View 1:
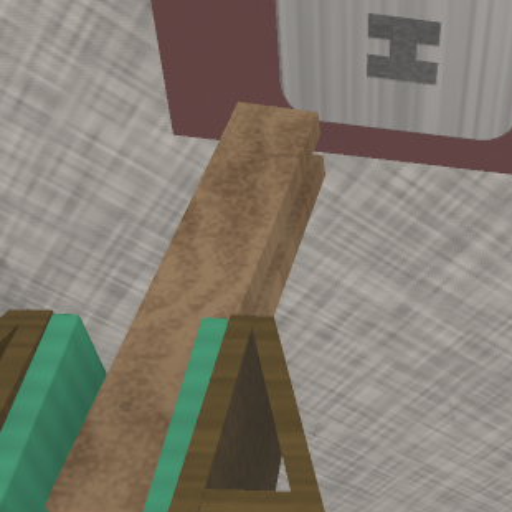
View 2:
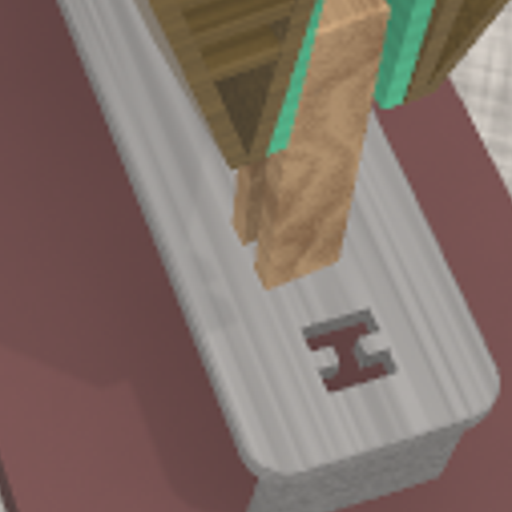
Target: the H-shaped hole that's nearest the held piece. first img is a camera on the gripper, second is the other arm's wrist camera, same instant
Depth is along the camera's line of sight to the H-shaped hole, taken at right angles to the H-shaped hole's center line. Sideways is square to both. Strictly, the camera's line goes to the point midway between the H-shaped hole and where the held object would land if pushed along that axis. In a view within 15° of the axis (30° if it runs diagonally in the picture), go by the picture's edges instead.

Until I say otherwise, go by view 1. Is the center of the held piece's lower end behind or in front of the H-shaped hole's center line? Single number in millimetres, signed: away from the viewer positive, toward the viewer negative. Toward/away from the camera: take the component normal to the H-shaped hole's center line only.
-1.3
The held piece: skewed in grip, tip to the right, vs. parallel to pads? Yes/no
yes
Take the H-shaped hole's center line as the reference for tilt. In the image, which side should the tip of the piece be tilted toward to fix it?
Left
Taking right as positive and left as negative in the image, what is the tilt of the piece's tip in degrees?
5°
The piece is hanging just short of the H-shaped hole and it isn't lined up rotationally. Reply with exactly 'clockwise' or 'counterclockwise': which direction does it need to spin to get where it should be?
clockwise
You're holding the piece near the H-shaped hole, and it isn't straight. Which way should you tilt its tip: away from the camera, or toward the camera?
away
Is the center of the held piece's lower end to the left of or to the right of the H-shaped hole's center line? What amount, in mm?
11.2 mm left
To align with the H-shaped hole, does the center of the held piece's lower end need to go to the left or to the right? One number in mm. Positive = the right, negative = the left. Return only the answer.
11.2
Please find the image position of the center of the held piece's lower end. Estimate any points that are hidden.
(284, 137)
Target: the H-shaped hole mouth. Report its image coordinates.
(403, 50)
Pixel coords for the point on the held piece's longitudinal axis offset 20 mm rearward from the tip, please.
(229, 267)
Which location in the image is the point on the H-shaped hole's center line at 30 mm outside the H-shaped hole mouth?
(378, 202)
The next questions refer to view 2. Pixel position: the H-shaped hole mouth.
(349, 349)
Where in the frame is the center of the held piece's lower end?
(284, 244)
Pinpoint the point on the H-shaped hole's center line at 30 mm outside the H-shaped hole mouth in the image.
(398, 218)
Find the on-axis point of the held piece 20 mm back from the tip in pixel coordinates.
(298, 155)
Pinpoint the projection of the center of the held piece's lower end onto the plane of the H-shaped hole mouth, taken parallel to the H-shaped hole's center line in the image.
(254, 351)
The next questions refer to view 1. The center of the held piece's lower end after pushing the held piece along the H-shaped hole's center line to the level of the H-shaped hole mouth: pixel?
(317, 16)
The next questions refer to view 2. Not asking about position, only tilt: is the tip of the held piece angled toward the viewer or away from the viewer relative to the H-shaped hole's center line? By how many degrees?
6 degrees away
